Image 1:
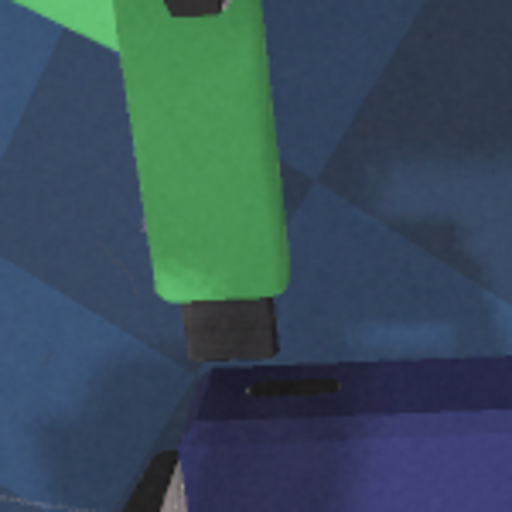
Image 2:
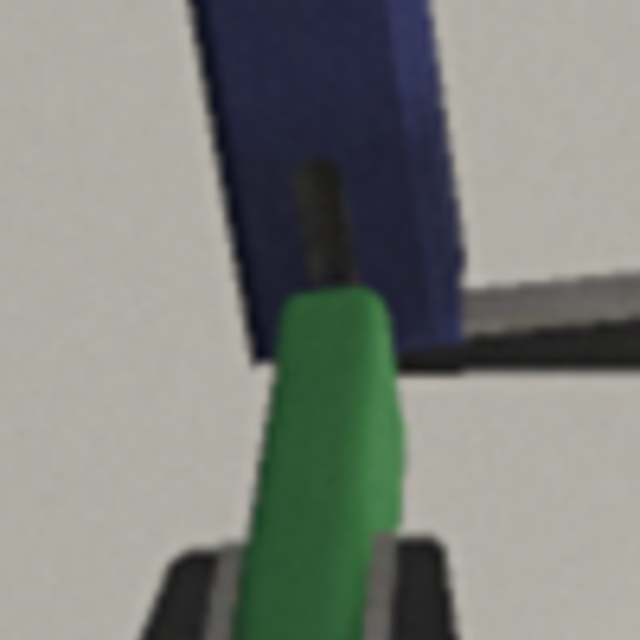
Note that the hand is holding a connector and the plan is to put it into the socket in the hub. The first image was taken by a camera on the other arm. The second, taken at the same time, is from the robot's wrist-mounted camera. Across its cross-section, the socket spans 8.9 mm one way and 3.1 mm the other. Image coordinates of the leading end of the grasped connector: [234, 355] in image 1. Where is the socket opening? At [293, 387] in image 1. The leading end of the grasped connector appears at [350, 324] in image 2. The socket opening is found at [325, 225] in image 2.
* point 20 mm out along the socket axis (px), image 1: [271, 187]
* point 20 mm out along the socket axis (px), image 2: [305, 370]
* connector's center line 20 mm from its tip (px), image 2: [333, 482]
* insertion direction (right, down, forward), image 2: [-0.02, -0.43, 0.90]
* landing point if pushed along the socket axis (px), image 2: [354, 295]
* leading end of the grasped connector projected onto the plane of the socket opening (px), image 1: [239, 395]
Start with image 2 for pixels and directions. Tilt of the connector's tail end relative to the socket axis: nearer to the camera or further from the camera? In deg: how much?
0 degrees
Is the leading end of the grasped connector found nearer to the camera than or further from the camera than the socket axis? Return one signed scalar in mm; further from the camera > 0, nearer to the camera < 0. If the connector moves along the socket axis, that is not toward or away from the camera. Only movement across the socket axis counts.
4
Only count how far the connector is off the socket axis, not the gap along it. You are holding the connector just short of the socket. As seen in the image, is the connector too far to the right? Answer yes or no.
Yes
